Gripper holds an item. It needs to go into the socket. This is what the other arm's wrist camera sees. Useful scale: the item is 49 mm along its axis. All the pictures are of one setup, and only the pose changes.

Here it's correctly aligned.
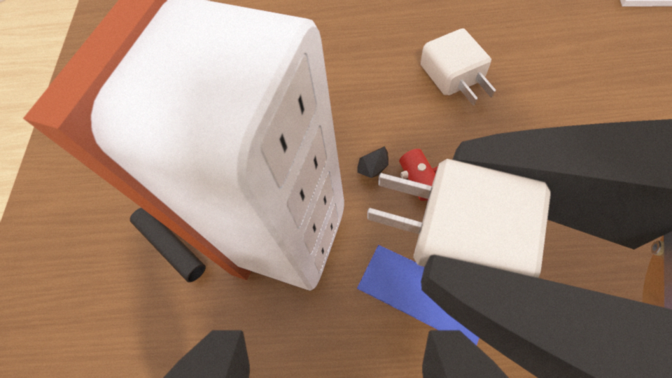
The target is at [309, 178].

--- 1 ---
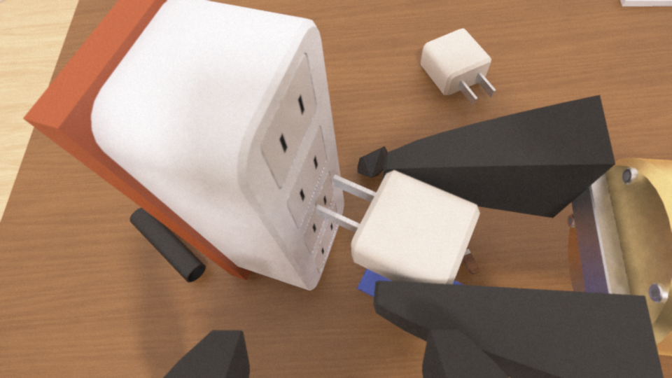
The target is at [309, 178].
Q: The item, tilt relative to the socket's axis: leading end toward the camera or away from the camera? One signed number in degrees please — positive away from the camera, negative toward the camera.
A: 2
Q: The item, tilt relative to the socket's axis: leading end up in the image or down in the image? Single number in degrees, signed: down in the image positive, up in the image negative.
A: -9
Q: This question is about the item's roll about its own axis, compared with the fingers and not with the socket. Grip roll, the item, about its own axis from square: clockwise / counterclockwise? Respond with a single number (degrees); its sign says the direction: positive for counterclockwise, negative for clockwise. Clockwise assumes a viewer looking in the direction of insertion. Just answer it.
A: 1
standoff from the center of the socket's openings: 4.8 mm

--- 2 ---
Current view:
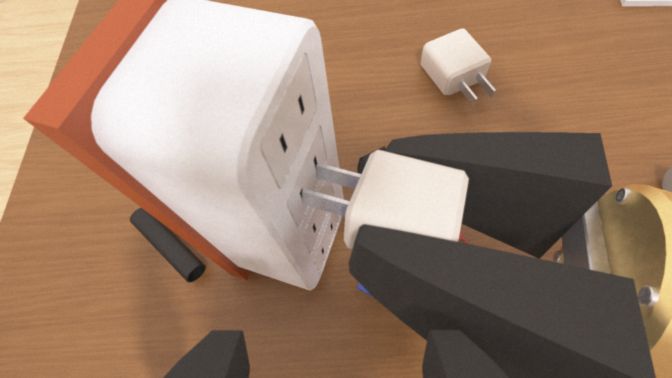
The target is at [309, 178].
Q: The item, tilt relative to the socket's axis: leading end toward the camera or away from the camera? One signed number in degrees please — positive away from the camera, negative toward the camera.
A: 0
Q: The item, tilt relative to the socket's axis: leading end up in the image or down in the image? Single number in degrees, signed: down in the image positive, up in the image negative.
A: 0
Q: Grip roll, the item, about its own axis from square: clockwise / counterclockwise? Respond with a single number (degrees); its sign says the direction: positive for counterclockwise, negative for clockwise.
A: 0
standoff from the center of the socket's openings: 0.1 mm

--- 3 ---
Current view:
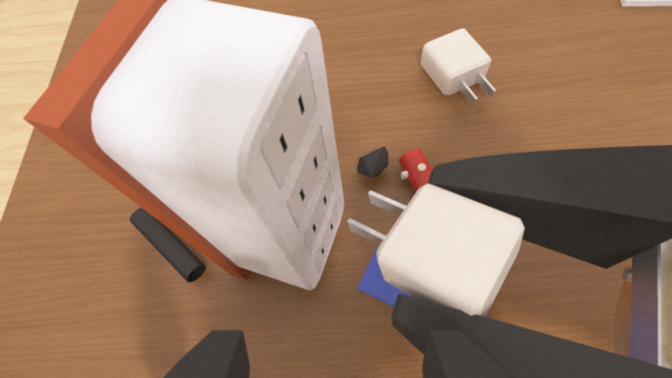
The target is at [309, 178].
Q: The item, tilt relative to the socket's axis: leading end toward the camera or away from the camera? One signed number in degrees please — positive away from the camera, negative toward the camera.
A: 20
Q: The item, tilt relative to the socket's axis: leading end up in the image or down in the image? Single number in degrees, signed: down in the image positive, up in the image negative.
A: -8
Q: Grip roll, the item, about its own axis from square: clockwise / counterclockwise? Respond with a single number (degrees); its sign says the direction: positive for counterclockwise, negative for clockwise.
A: -7
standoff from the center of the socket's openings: 18.1 mm

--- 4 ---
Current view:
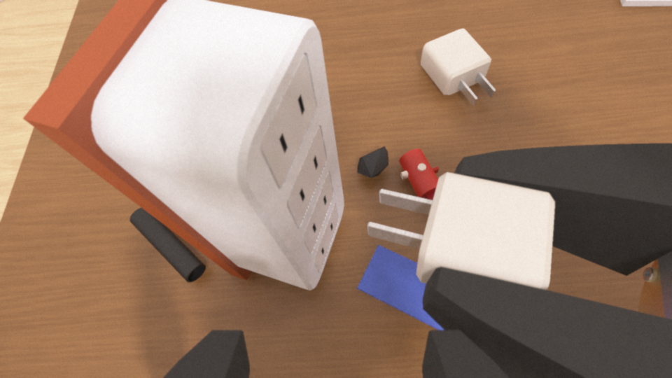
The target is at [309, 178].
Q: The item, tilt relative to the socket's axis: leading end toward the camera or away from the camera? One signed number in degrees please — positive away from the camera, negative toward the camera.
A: 5
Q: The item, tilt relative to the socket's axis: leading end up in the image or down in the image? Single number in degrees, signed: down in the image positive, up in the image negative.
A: 2
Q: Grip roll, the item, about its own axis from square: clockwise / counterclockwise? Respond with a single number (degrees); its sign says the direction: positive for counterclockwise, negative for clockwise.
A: 0
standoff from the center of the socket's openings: 24.0 mm

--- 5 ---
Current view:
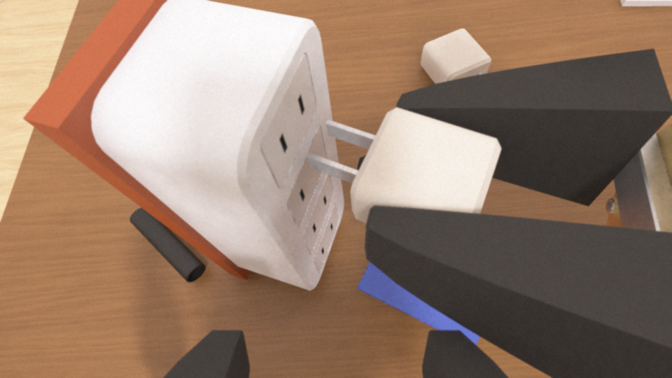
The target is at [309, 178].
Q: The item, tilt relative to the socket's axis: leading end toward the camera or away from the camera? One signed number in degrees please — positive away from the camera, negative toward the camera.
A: 3
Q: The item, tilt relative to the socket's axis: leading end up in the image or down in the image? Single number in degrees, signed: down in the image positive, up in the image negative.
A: -5
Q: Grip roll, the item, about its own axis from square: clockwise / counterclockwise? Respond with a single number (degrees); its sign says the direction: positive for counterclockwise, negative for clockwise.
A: 9
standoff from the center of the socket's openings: 3.1 mm
